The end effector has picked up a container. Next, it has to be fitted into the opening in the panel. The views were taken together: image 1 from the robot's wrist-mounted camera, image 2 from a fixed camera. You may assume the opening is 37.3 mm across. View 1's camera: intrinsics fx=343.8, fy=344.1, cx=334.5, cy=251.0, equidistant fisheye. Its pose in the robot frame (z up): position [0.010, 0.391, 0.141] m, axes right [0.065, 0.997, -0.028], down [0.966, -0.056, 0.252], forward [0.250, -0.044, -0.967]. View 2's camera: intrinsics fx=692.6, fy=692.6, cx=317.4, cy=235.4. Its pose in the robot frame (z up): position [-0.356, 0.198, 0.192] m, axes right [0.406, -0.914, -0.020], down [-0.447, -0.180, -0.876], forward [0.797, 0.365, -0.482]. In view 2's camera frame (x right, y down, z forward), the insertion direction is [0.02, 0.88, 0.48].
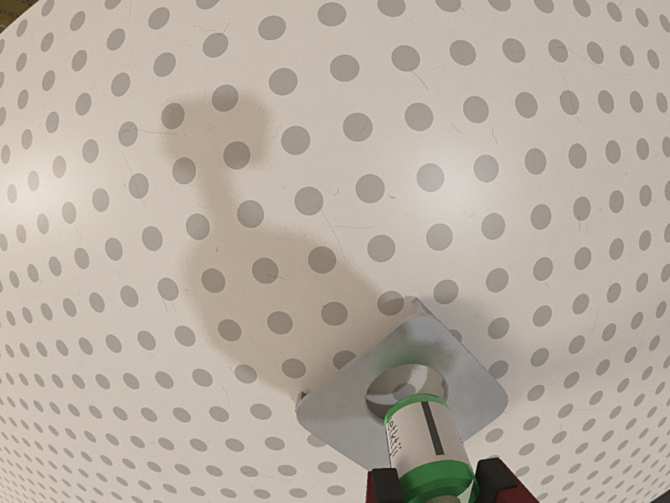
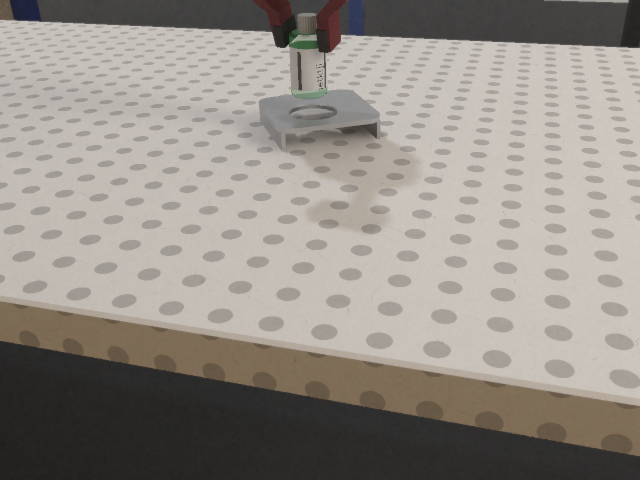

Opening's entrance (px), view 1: (406, 399)
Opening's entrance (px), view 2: (313, 111)
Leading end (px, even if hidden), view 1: (416, 415)
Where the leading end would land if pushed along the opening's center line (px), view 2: (309, 111)
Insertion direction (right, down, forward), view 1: [0.03, -0.25, 0.97]
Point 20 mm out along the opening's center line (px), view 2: (312, 86)
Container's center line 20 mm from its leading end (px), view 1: (425, 449)
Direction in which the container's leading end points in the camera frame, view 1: [0.02, -0.25, 0.97]
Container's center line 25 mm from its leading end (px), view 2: (308, 62)
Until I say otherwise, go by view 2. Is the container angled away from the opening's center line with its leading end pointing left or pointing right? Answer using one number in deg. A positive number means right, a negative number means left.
+0.1
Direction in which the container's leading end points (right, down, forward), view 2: [0.02, 0.88, 0.48]
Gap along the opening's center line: 13 mm
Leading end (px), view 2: (309, 94)
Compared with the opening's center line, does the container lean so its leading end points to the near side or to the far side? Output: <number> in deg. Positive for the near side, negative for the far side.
+0.2
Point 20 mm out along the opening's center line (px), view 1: (413, 428)
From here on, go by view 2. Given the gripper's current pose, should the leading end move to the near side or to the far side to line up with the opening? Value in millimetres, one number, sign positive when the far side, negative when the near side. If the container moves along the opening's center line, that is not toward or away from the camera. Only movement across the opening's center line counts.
0
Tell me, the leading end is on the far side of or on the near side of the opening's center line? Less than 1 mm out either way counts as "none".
none
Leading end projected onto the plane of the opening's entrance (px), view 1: (411, 396)
